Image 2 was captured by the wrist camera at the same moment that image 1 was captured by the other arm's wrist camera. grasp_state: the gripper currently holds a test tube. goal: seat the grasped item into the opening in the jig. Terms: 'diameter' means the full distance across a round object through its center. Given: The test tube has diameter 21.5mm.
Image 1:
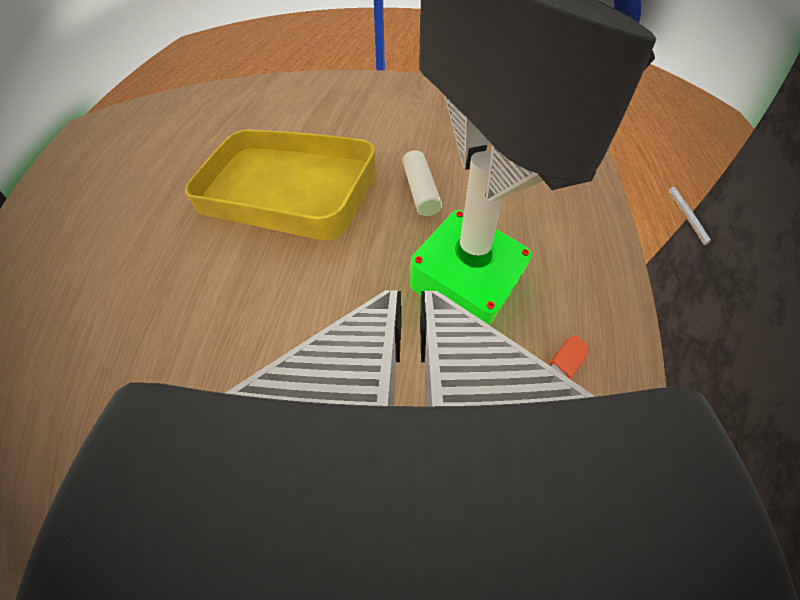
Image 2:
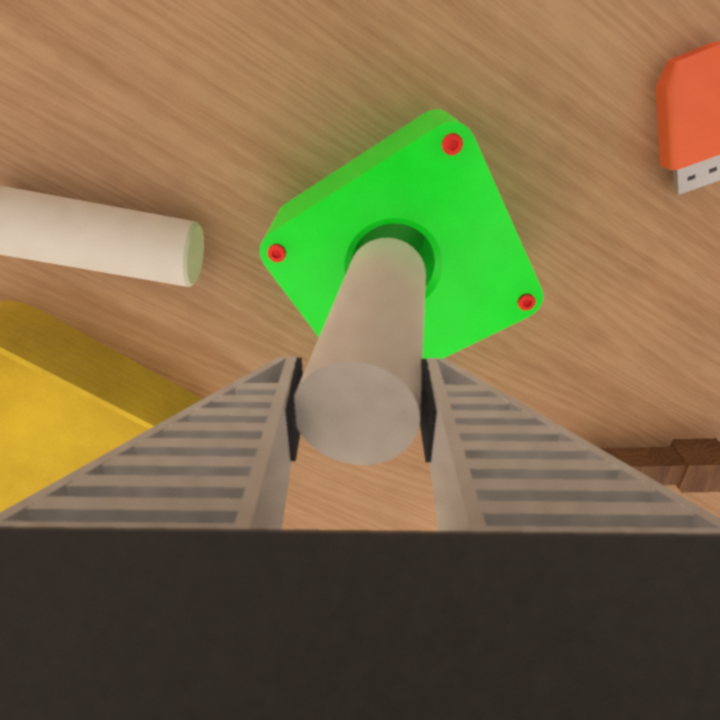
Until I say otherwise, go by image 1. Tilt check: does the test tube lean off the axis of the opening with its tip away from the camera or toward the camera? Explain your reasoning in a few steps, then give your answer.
If it were straight, the test tube would be seen about 39° from end-on
It's seen about 45° from end-on
Its tail end leans 45 - 39 = 6° away from the camera, so its tip points toward the camera
Final answer: Toward

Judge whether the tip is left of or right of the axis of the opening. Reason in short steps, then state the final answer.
Tip at (475, 244), opening at (475, 251)
Gap along the axis ≈ 5.1 mm
Pushed straight in, it lands at (474, 248)
Its miss has a component of 2.0 px left
Scale that way ≈ 1.47 px/mm
Offset = 2.0 / 1.47 = 1.4 mm
Final answer: Left

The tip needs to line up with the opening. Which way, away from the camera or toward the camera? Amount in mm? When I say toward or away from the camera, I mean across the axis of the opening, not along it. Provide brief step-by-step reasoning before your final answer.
Image 1: tip at (475, 244), opening at (475, 251)
Image 2: tip at (387, 274), opening at (393, 267)
Let g be the gap along the axis, d the offset away from image 1's camera, and s the offset to the right in image 1
s ≈ -1.3 mm
In image 1 it looks 4.2 mm out along the axis: 0.61 g + 0.79 d = 4.2
In image 2 it looks 1.7 mm out along the axis: 0.37 g - 0.72 d - 0.59 s = 1.7
Solving: g = 5.1 mm, d = 1.3 mm
Final answer: Toward, 1.3 mm
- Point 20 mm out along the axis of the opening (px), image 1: (481, 232)
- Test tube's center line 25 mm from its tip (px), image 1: (481, 216)
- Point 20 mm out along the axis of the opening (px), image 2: (397, 296)
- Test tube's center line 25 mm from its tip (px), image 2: (378, 312)
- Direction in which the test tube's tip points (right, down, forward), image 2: [0.13, -0.51, 0.85]
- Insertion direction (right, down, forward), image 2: [0.01, -0.53, 0.85]
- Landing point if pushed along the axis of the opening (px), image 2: (386, 267)

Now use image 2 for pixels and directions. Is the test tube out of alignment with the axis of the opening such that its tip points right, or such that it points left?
Right

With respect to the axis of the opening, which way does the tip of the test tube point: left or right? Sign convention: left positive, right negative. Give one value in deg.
-7
